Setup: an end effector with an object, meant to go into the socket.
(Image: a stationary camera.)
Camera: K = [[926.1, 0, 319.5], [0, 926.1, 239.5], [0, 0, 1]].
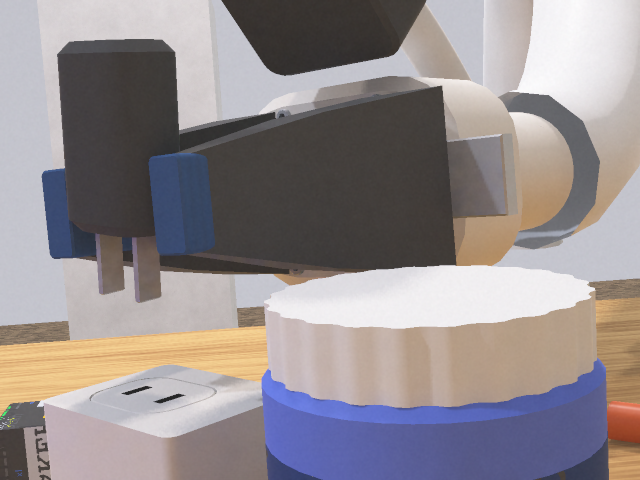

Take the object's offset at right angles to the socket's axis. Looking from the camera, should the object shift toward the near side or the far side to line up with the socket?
Far side
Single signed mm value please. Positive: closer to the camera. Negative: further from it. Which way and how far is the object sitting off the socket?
6.5
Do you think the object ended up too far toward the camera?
Yes
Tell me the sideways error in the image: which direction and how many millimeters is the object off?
Left, 3.3 mm
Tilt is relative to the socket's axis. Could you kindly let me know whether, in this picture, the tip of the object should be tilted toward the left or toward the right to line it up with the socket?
The tip should be tilted toward the right.
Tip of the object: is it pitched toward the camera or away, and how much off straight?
Away, 4°
